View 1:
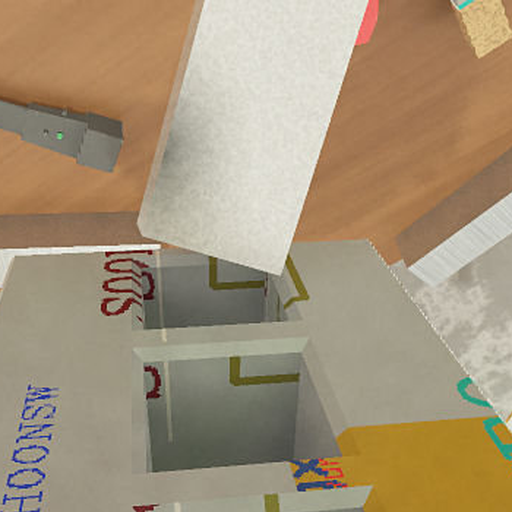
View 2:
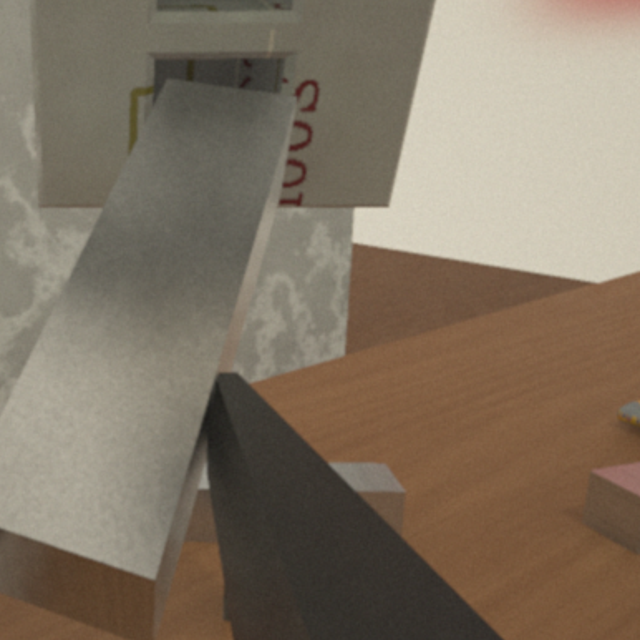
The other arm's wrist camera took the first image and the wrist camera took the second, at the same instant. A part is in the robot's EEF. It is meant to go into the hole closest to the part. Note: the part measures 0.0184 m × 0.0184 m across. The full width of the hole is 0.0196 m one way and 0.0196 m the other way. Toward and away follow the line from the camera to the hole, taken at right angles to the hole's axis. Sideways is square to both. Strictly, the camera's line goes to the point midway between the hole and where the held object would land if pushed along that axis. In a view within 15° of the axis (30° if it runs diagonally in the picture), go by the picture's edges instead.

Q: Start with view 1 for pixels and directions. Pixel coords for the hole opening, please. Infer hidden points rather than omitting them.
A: (210, 286)

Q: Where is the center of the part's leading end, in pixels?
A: (203, 247)

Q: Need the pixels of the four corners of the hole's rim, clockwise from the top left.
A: (140, 260), (266, 254), (291, 315), (142, 324)

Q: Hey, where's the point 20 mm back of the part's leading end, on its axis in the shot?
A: (245, 101)

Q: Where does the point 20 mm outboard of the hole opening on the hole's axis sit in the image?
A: (208, 144)

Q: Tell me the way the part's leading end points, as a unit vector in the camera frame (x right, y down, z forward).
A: [-0.29, 0.93, 0.22]

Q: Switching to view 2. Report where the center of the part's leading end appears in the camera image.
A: (225, 140)

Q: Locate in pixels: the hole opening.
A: (215, 124)

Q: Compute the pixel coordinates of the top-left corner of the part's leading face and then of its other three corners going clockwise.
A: (167, 78), (297, 96), (279, 197), (165, 177)

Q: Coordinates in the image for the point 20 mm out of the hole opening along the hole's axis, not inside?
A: (235, 175)

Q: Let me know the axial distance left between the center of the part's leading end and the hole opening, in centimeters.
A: 0.6 cm

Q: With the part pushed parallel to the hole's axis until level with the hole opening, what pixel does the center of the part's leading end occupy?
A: (220, 127)

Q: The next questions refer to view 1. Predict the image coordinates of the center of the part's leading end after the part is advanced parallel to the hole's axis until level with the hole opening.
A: (204, 284)

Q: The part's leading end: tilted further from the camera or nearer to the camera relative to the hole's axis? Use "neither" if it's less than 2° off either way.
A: nearer

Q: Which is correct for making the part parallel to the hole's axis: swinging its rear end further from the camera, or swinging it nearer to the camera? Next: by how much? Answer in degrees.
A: nearer, 19°

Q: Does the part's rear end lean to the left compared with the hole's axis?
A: no

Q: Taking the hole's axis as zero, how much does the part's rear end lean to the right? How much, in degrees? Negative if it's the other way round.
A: +17

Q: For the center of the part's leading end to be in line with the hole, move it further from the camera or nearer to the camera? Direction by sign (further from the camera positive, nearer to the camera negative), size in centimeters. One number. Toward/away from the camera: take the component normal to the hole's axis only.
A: 0.0

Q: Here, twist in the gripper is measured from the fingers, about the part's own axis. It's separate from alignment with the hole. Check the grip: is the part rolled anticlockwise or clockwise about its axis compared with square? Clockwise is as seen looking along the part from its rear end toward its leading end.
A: anticlockwise

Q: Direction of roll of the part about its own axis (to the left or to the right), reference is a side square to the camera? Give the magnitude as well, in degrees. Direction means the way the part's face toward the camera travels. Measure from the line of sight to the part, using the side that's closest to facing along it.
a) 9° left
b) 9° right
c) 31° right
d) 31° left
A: b

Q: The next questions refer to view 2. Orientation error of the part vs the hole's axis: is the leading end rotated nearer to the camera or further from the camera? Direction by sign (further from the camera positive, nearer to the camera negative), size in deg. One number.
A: -8

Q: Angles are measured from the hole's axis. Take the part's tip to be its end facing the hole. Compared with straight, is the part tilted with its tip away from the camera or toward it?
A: It's tilted with its tip toward the camera.

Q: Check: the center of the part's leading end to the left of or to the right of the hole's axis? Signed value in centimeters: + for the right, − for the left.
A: +0.1

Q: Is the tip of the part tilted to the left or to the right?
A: The tip is tilted to the right.

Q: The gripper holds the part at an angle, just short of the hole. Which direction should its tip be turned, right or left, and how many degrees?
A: Left, 25 degrees
